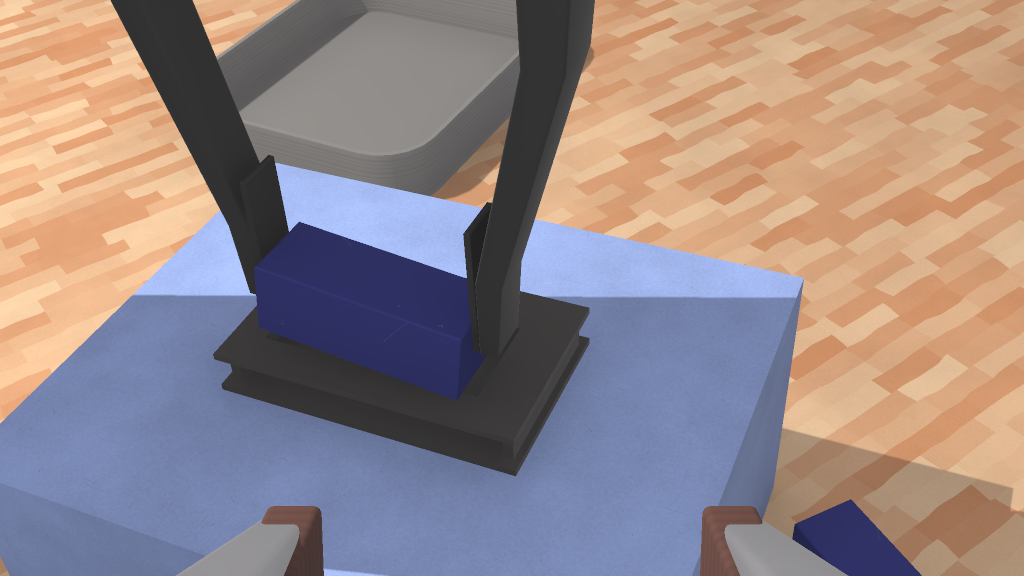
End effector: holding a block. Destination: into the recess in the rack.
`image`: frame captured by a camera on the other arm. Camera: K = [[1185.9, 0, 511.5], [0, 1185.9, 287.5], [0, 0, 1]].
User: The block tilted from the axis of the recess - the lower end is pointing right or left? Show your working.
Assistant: Lower end at (375, 338)
20 mm back along its center line: (375, 282)
If it were straight, that would be at (367, 281)
The difference has a component of 8.6 px right
At about 3.86 px/mm, that's 8.6 / 3.86 = 2.2 mm
Its top leans asin(2.2 / 20) = 6° that way, so its lower end points left
Final answer: Left
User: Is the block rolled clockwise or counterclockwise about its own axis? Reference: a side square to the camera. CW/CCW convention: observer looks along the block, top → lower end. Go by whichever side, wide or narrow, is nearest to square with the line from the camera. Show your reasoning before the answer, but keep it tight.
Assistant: Across its lower end, its midline runs from (282, 305) to (473, 374)
Square to the camera, that would run from (266, 339) to (482, 338)
So it's rolled about 28° clockwise
Final answer: Clockwise
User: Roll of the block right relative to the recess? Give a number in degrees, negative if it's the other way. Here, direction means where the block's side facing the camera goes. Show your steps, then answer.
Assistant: Across its lower end, its midline runs from (282, 305) to (473, 374)
Matched to the recess, that would run from (282, 305) to (473, 374)
So it's rolled about 0°
Final answer: 0
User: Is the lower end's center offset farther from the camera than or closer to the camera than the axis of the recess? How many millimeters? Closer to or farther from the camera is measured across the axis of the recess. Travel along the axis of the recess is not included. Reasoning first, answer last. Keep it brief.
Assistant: Lower end at (375, 338), recess at (392, 333)
Gap along the axis ≈ 5.0 mm
Pushed straight in, it lands at (377, 352)
Its miss has a component of 16.6 px closer to the camera
Scale that way ≈ 2.39 px/mm
Offset = 16.6 / 2.39 = 6.9 mm
Final answer: Closer, 6.9 mm
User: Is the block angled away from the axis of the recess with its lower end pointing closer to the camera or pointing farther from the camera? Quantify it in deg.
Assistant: Farther, 3°
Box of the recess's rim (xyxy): [265, 277, 520, 396]
